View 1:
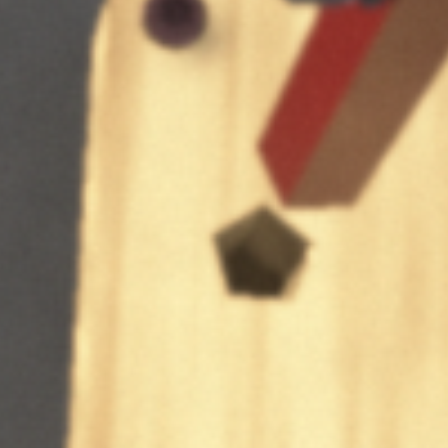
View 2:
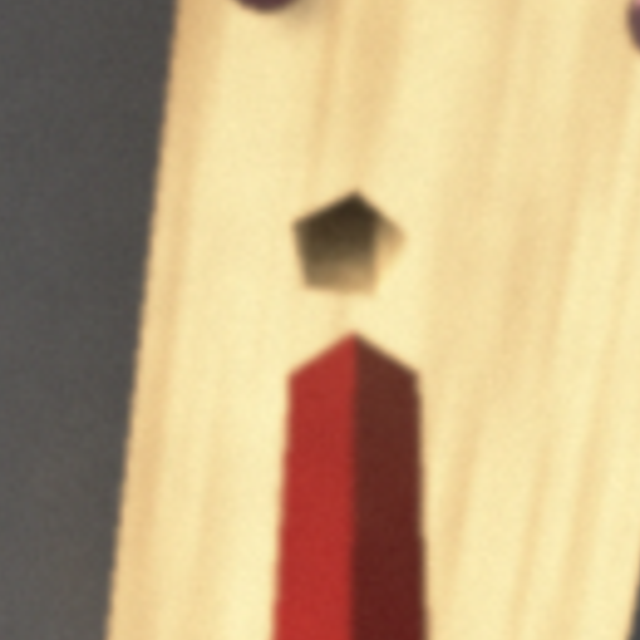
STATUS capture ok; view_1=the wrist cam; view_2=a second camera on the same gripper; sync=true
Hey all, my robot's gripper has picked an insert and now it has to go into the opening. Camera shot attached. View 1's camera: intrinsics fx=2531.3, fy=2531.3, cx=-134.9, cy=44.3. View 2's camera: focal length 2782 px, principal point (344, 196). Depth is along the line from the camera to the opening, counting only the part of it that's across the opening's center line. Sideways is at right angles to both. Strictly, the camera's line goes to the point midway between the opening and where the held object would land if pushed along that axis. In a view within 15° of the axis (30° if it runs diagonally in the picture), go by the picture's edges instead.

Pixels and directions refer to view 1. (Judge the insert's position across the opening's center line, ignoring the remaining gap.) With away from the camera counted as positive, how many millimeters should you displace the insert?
-1.0 mm

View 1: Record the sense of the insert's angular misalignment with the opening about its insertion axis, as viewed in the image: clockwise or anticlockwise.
anticlockwise
